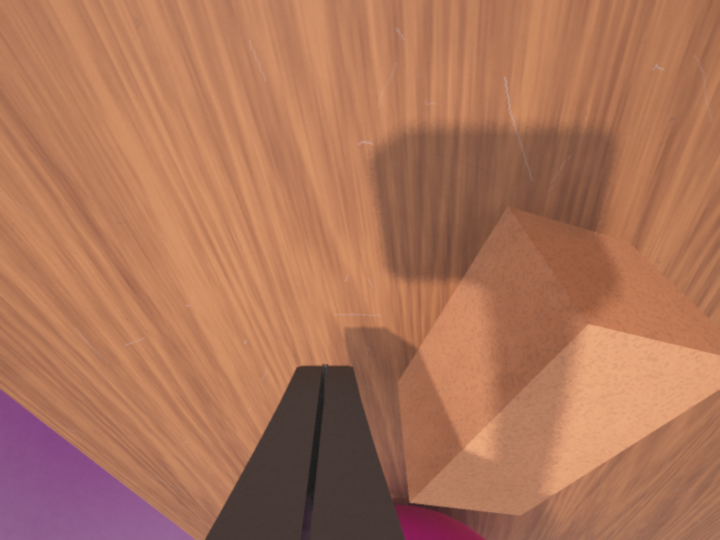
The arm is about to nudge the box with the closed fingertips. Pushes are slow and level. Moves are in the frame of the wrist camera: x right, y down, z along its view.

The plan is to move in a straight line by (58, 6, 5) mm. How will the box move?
It slides, and turns clockwise by about 20° (seen from above).
